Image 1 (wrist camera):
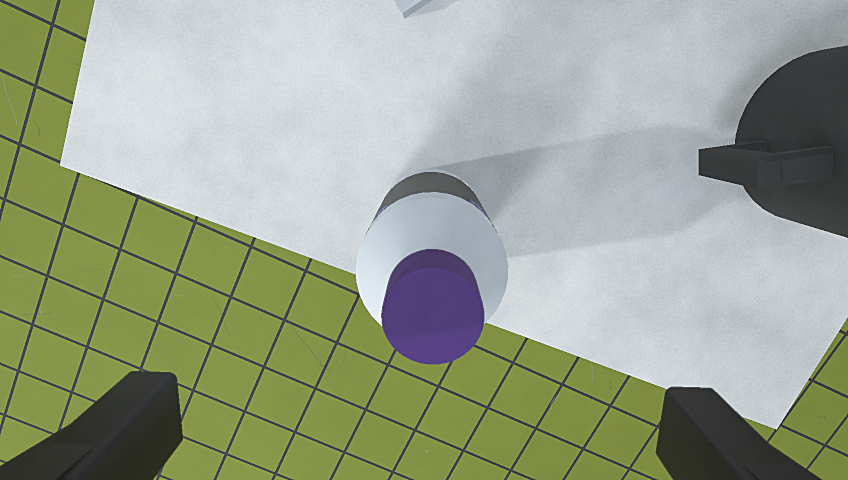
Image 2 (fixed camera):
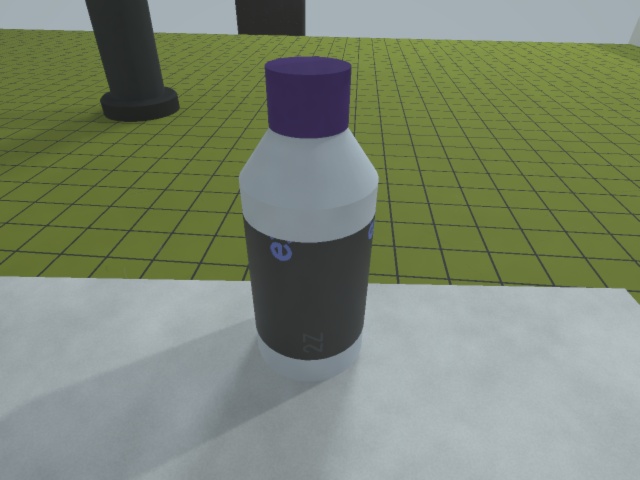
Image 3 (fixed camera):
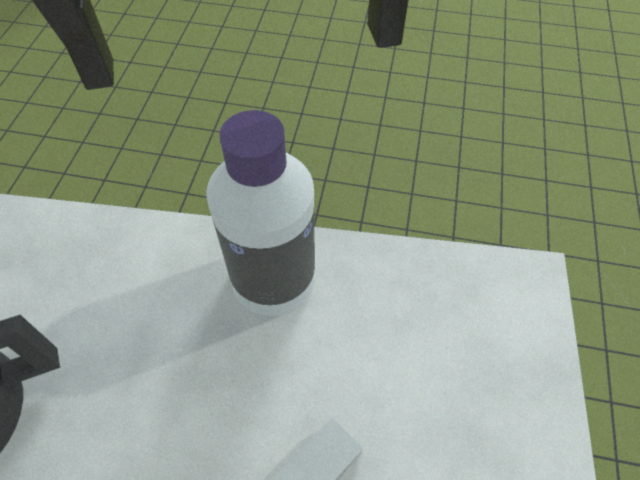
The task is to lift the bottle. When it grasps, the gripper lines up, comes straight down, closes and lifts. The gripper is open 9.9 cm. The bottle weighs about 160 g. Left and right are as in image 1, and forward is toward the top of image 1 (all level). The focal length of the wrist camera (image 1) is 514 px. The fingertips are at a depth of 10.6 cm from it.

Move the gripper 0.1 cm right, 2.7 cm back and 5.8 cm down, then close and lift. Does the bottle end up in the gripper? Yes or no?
No
